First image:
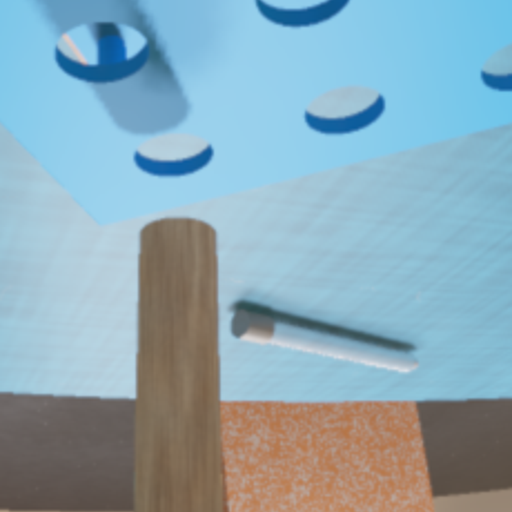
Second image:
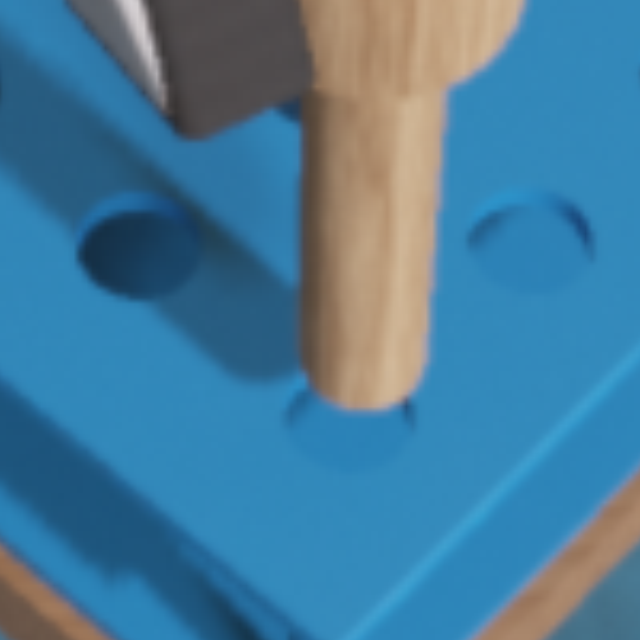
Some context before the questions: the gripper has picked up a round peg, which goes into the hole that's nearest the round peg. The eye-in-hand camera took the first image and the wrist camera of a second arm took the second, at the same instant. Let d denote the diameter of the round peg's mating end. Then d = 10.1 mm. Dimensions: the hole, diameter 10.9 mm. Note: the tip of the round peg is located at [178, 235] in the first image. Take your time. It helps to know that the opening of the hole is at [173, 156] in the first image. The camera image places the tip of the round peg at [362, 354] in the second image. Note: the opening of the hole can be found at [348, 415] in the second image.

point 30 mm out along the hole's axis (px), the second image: [382, 220]
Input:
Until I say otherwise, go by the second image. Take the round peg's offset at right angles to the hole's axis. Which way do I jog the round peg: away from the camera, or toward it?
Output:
away
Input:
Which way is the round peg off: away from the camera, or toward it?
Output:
toward
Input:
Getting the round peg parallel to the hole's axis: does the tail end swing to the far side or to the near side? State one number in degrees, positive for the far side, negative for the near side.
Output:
3
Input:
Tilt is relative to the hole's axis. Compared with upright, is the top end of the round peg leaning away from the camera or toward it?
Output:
toward
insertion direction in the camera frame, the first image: [-0.08, -0.85, 0.52]
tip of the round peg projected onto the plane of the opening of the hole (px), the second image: [349, 424]
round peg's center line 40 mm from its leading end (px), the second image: [373, 77]
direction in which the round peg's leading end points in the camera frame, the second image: [0.01, 0.39, 0.92]
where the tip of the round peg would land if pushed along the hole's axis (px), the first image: [171, 159]
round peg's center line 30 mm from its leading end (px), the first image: [178, 464]
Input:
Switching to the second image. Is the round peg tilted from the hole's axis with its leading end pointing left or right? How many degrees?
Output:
right, 4 deg
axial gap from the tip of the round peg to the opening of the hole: 11.7 mm
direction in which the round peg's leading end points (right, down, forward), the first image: [0.00, -0.85, 0.52]
